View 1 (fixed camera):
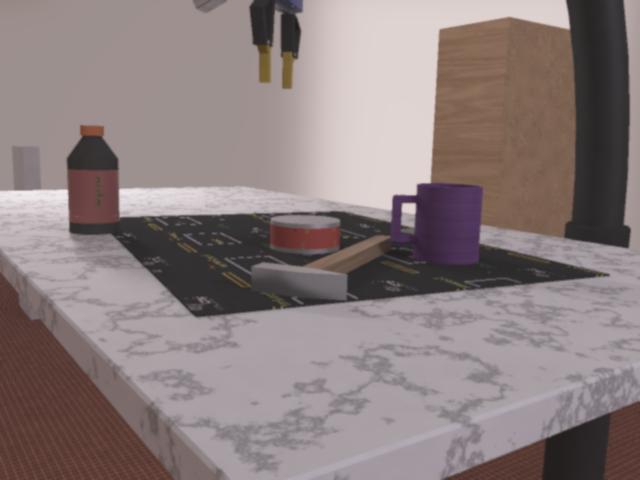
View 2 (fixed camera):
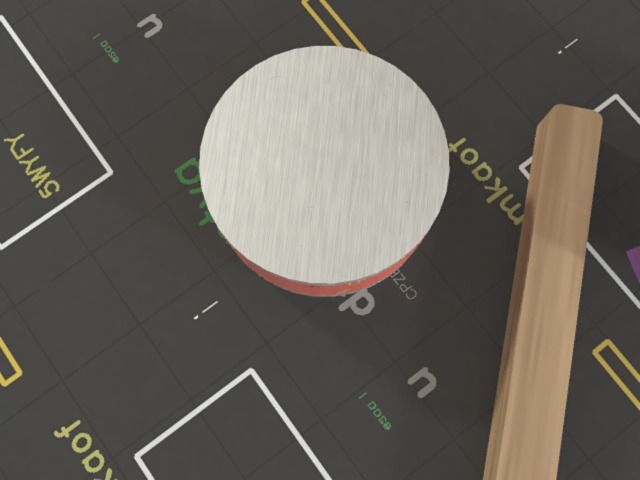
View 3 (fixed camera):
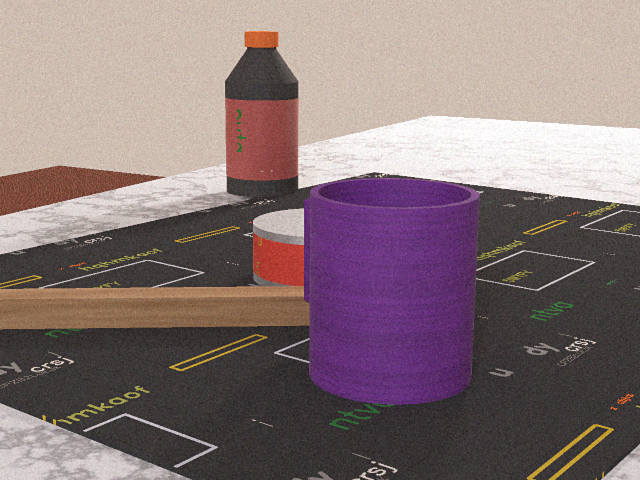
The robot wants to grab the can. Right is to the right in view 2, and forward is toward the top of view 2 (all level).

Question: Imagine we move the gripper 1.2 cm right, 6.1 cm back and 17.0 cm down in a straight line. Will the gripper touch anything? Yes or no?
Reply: Yes
